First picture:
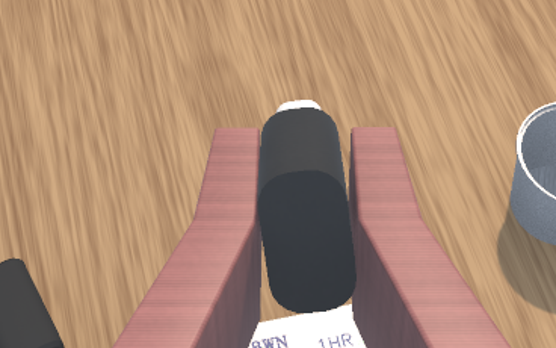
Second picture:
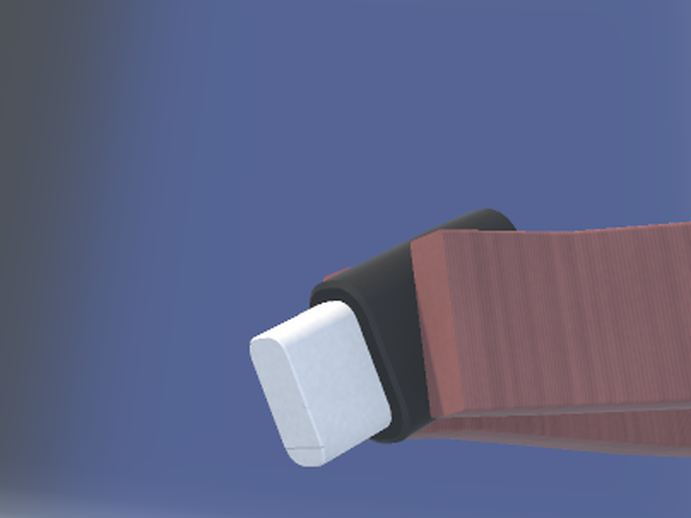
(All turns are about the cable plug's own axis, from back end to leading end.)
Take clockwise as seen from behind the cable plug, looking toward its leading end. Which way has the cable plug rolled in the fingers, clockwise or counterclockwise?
Counterclockwise
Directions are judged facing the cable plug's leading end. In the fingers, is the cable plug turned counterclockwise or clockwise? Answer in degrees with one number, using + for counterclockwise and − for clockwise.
-7
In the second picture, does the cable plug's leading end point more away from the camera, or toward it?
Toward
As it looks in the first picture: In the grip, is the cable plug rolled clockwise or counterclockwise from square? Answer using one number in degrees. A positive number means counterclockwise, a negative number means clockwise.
7
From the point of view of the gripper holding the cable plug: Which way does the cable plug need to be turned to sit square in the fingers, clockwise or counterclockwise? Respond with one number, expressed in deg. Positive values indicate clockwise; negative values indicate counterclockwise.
7
